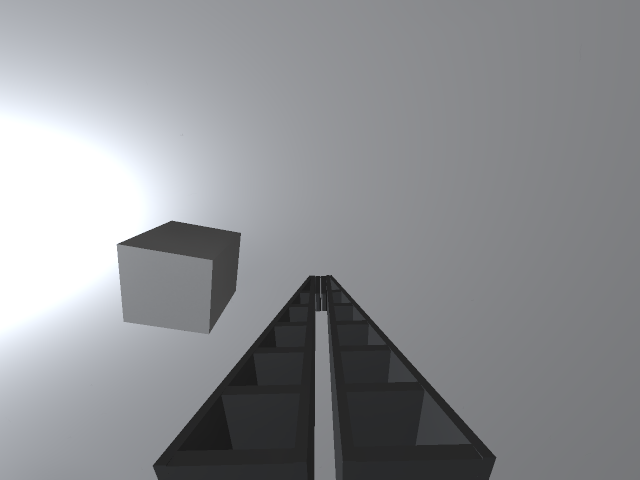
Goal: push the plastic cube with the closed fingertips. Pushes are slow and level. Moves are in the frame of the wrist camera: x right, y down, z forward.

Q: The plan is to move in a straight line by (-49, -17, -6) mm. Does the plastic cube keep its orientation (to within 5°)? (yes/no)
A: no

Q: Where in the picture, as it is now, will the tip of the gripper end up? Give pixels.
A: (208, 247)

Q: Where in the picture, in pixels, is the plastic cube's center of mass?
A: (188, 272)

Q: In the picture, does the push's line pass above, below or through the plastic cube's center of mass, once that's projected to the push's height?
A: Above it
